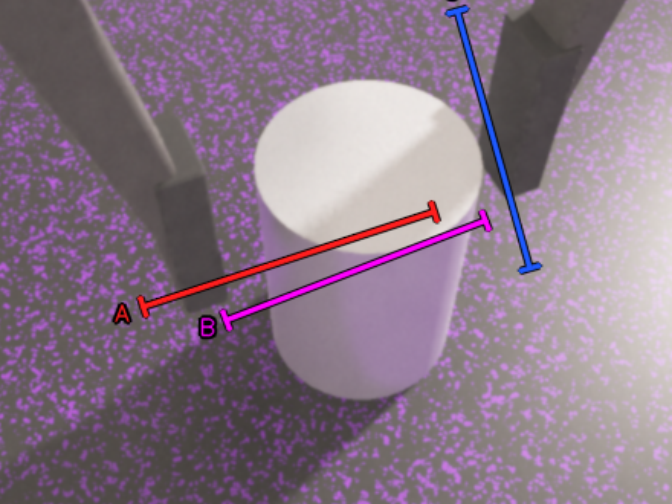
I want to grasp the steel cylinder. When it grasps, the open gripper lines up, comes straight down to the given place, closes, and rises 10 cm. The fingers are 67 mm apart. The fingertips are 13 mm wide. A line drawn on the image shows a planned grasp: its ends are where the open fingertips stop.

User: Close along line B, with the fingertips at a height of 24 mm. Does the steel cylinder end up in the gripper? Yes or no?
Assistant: Yes
